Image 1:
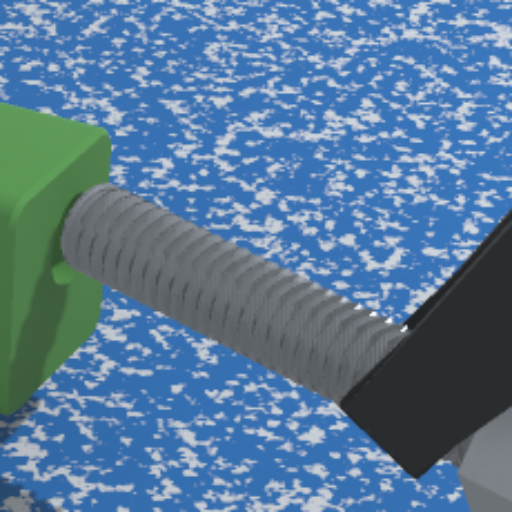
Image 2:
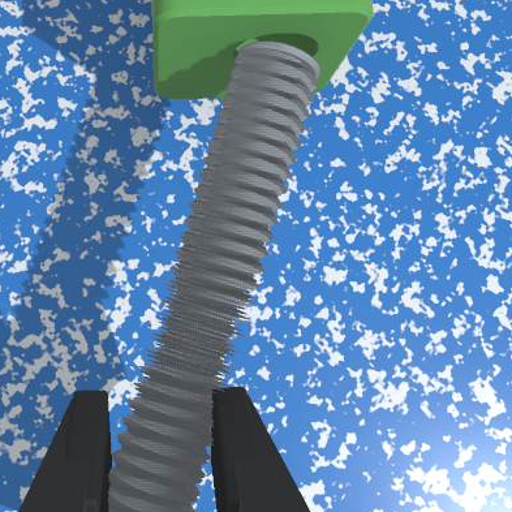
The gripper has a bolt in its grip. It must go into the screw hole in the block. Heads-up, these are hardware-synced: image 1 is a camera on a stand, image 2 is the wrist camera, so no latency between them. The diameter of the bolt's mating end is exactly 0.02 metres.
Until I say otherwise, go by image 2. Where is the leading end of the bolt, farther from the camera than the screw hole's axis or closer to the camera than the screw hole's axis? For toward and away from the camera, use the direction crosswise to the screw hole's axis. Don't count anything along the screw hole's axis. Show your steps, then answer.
Image 2: tip at (279, 61), screw hole at (275, 52)
Image 1: tip at (91, 225), screw hole at (72, 239)
Let g be the gap along the axis, d the offset away from image 2's camera, and s the offset to the right in image 2
s ≈ 0.7 mm
In image 2 it looks 2.0 mm out along the axis: 0.91 g + 0.41 d = 2.0
In image 1 it looks -3.8 mm across the axis (down is positive): 0.75 d - 0.67 s = -3.8
Solving: g = 4.2 mm, d = -4.4 mm
=> Closer
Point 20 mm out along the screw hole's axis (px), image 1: (160, 262)
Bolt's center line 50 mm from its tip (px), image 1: (273, 316)
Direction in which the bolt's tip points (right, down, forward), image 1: [-0.75, -0.40, 0.54]
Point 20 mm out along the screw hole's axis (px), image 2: (280, 132)
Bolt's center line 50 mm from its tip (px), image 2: (217, 267)
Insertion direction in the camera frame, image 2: [-0.02, -0.98, 0.20]
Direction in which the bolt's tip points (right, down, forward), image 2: [0.30, -0.94, 0.18]
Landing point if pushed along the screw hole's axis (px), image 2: (277, 44)
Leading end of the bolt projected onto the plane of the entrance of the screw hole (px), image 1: (73, 220)
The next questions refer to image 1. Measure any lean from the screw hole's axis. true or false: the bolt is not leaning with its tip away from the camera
false
